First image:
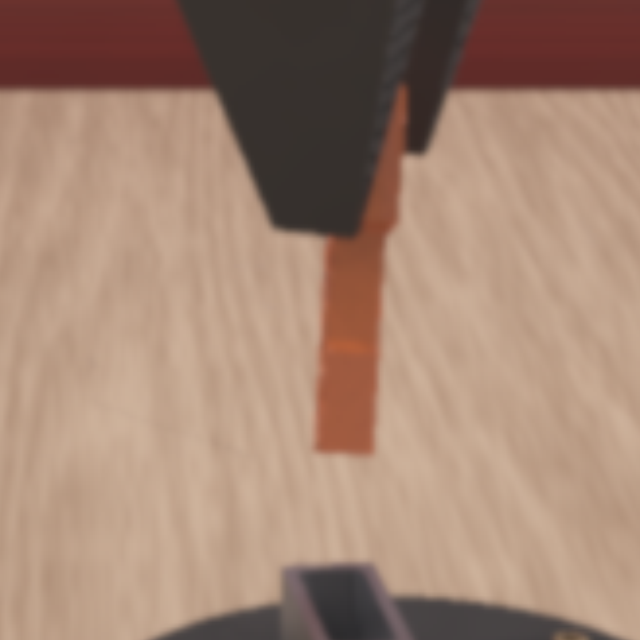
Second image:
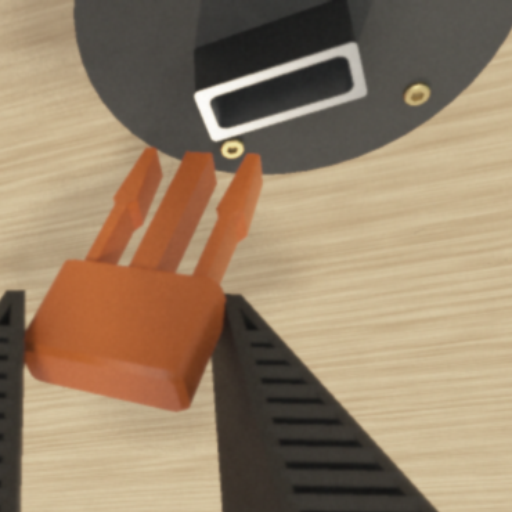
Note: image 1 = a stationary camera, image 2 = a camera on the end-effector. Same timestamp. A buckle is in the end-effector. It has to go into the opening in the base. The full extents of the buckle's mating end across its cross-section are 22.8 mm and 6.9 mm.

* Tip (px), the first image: (342, 454)
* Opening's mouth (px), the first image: (346, 605)
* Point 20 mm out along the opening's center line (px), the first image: (349, 452)
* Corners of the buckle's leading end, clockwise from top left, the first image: (312, 452), (365, 455), (374, 456), (318, 452)
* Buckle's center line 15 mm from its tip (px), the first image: (349, 335)
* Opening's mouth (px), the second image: (279, 94)
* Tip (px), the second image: (202, 165)
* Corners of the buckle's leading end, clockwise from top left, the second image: (144, 147), (259, 154), (263, 185), (151, 176)
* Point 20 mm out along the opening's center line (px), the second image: (290, 172)
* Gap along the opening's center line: 15 mm
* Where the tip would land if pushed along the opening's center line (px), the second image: (200, 111)
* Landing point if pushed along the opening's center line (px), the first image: (340, 562)

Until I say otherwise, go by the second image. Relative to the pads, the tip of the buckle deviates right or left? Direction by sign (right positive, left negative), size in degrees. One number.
24

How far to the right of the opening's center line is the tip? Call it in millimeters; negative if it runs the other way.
-14

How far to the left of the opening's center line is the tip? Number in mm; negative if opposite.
14

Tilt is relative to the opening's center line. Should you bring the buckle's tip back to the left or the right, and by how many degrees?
The left, 20°

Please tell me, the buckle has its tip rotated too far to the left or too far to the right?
Too far to the right.

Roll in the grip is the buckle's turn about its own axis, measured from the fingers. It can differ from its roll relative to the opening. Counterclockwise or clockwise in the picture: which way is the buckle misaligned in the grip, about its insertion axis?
counterclockwise

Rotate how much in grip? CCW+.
-19°

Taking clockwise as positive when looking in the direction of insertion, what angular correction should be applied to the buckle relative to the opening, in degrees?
-9°

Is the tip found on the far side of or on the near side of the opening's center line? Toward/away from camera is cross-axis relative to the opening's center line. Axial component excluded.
Far side

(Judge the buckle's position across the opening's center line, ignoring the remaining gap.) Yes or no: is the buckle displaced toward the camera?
No

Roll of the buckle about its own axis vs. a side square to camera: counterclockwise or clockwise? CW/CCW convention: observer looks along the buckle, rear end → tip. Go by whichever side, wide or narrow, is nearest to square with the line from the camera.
Counterclockwise
